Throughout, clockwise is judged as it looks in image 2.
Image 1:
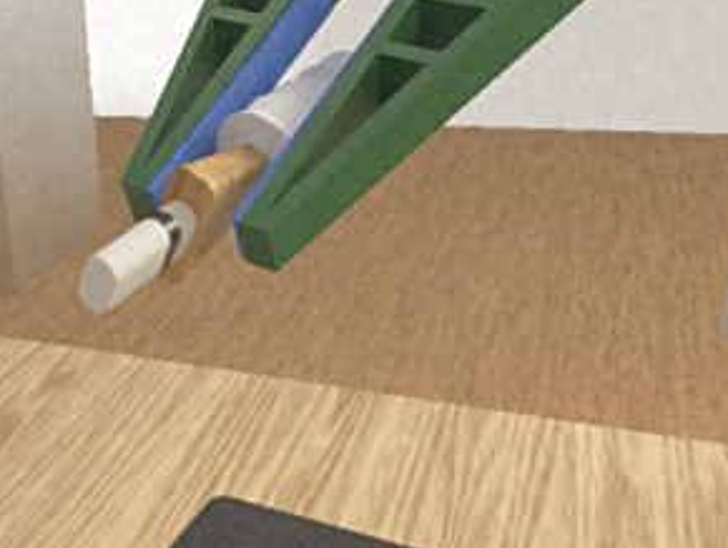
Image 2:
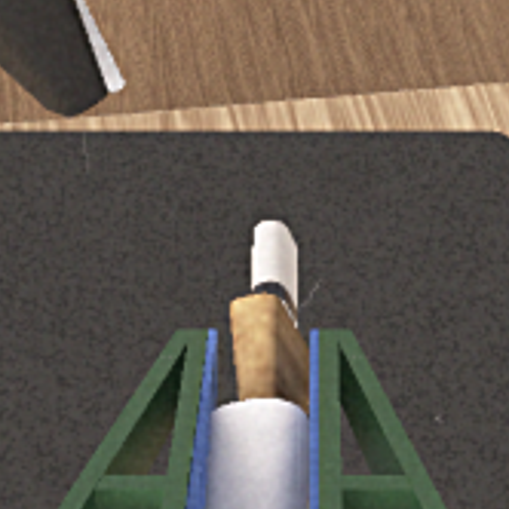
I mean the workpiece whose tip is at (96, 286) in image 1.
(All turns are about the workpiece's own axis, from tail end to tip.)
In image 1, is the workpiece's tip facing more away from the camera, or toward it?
Toward

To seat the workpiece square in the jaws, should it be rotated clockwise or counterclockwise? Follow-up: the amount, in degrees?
Clockwise, 19°

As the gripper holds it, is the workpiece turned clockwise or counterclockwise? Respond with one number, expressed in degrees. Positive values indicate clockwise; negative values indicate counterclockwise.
-19
